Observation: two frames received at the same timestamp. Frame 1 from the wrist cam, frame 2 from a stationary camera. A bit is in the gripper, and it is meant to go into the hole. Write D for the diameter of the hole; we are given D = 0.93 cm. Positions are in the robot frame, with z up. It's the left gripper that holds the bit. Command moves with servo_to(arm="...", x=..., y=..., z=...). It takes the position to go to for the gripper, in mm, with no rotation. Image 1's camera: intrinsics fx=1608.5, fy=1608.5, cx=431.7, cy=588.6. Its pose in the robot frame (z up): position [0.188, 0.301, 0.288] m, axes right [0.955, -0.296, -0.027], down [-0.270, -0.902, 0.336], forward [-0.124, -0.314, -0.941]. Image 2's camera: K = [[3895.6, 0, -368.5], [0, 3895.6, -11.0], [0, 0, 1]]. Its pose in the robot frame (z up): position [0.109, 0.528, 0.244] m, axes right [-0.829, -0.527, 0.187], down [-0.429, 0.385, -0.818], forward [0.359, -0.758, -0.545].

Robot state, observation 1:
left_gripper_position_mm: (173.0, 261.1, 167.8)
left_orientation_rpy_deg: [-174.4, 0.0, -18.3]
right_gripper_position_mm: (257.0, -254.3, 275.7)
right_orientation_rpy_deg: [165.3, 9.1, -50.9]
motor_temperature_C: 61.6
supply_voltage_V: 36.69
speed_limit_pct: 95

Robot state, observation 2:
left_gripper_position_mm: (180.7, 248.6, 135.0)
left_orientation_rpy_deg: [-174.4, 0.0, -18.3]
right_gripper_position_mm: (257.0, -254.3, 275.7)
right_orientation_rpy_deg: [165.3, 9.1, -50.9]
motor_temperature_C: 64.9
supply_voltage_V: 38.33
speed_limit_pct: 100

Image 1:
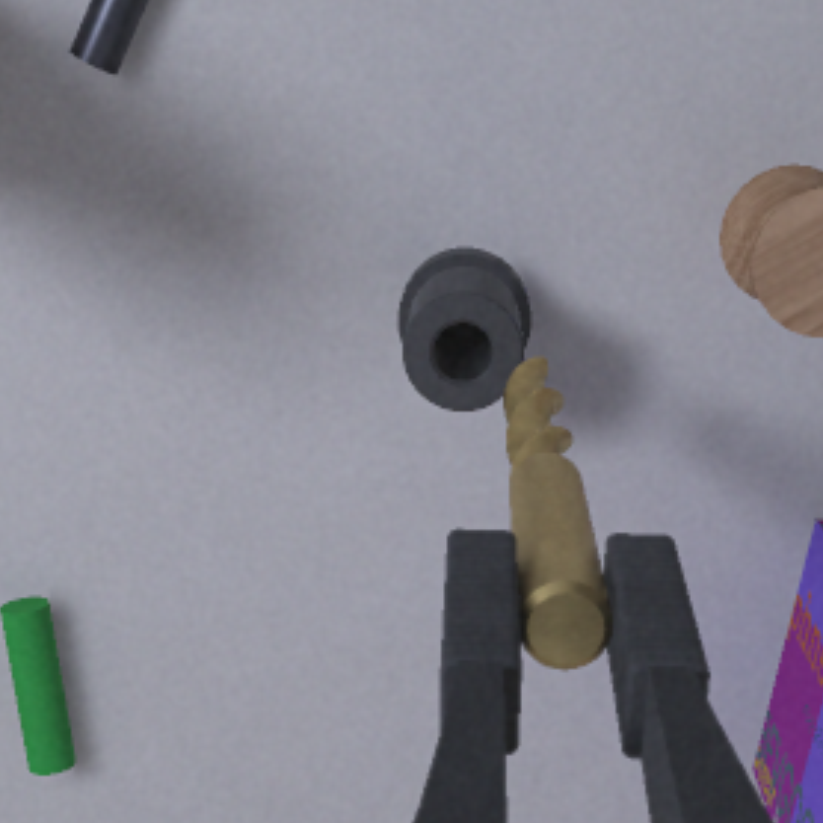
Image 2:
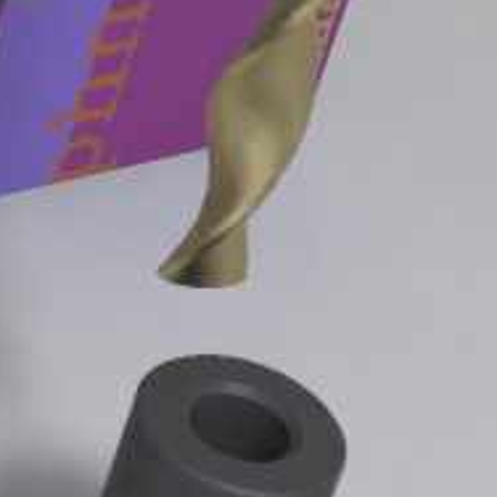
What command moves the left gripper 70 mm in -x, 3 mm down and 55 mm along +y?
servo_to(arm="left", x=110.7, y=303.6, z=132.0)
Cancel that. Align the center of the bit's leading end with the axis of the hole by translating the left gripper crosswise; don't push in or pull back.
servo_to(arm="left", x=171.5, y=254.4, z=135.0)
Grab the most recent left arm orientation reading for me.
[-174.4, 0.0, -18.3]
